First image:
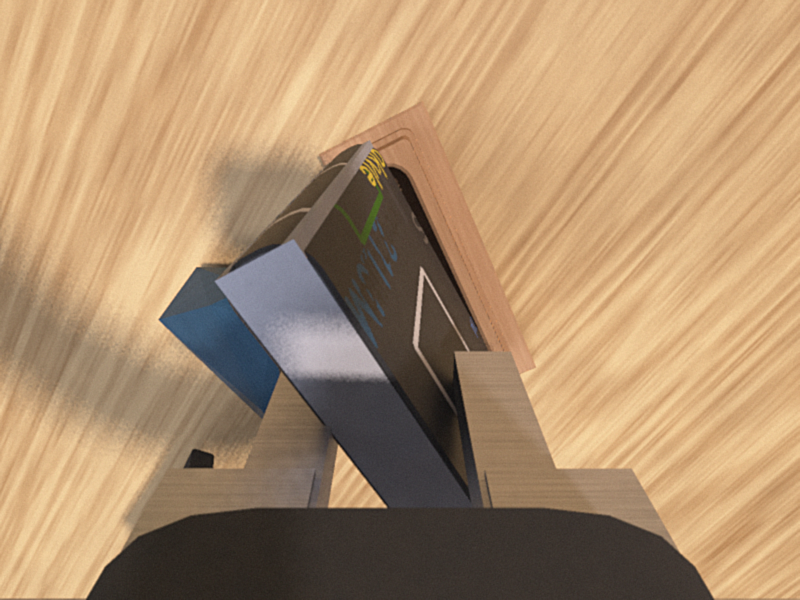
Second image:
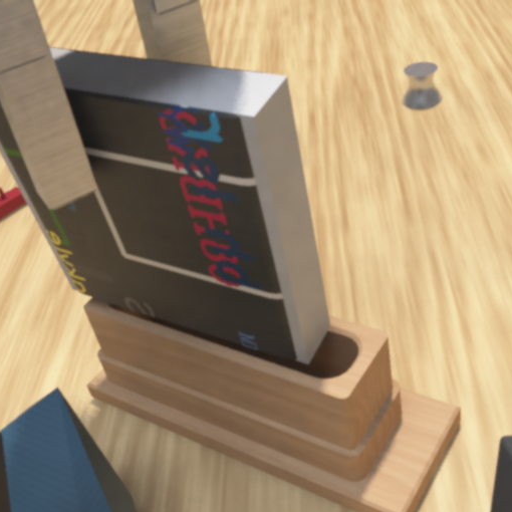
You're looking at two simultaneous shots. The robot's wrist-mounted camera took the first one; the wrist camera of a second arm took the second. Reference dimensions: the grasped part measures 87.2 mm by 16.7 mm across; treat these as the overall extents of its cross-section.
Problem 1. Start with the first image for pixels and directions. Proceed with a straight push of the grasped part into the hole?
No. Tilt the grasped part's rear end 5° right and 5° towards the camera, pivoting on its leading end. Roll it 3° clockwise, as seen from its rear end. Move the grasped part 4.6 mm right and 9.4 mm away from the camera. Then guide it straight in.

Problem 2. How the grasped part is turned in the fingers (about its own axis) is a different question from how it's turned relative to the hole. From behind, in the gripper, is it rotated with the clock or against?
against

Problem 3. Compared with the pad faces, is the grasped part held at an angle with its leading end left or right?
right
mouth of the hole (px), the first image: [432, 291]
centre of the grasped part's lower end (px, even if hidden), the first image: [416, 270]
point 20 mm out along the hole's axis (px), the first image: [436, 315]
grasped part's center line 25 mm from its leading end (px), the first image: [411, 306]
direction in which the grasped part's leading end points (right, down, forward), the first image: [0.08, -0.46, 0.88]
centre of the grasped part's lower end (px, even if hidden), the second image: [191, 305]
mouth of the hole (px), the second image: [223, 319]
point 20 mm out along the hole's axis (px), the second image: [209, 268]
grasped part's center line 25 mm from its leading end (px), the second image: [169, 247]
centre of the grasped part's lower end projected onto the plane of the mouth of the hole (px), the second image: [193, 313]
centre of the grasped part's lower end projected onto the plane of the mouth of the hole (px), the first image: [415, 266]

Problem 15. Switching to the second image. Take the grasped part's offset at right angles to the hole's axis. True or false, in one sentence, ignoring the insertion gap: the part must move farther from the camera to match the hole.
False, it must not move farther from the camera.

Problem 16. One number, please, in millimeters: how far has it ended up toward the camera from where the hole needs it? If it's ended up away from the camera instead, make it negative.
-6.6 mm

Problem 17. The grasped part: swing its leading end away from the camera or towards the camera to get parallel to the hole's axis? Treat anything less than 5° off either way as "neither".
towards

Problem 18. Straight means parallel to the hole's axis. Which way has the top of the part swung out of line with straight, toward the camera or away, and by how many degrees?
Toward the camera, 7°
